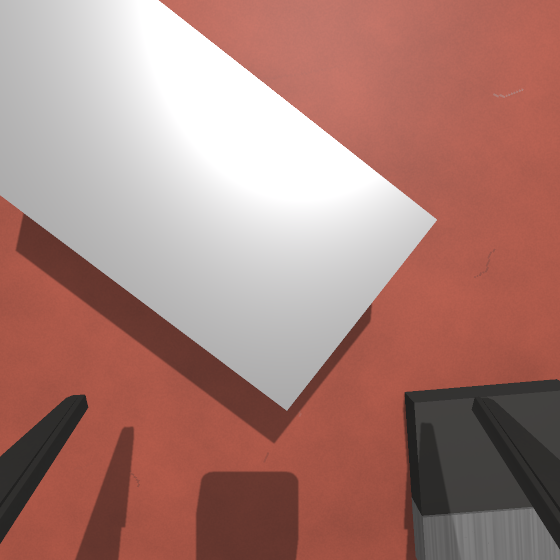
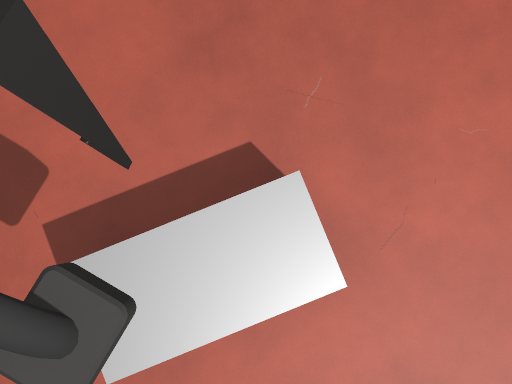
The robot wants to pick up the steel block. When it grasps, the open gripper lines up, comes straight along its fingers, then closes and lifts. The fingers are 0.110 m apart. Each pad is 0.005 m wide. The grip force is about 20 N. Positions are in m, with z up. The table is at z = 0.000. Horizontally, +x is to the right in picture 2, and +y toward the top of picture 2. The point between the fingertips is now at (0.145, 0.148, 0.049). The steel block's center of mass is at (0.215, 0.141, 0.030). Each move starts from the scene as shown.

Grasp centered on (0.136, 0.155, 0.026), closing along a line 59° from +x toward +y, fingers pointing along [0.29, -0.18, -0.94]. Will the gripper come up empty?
Yes.

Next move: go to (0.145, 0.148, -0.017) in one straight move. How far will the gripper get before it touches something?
About 0.049 m

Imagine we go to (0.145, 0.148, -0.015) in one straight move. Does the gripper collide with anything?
Yes.

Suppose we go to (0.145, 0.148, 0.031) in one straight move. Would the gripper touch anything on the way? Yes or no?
No
